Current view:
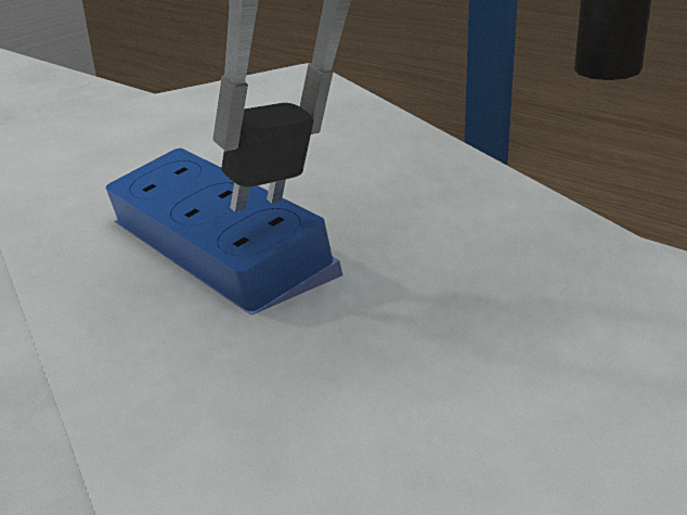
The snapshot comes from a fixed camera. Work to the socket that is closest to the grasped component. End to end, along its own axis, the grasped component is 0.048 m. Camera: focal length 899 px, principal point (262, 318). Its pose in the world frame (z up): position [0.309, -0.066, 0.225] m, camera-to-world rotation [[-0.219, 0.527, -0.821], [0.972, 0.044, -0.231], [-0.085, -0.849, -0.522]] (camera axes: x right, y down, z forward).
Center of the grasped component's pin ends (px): (256, 205)
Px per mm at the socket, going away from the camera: 1.0
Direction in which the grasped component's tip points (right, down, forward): [-0.16, 0.78, 0.61]
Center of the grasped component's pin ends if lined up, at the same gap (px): (252, 206)
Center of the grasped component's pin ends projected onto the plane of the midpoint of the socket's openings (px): (262, 230)
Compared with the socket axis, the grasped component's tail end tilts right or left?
Right
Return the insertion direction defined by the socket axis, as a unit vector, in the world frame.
[-0.13, 0.11, -0.99]
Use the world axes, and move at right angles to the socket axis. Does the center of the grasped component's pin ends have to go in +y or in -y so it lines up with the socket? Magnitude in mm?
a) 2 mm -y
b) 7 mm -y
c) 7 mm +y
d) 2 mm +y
a
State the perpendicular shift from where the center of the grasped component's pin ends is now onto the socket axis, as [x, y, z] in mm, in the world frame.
[0.7, -2.0, -0.3]
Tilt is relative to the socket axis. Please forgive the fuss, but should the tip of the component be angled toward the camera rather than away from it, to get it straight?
Yes
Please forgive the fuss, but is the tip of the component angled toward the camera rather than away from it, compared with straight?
No
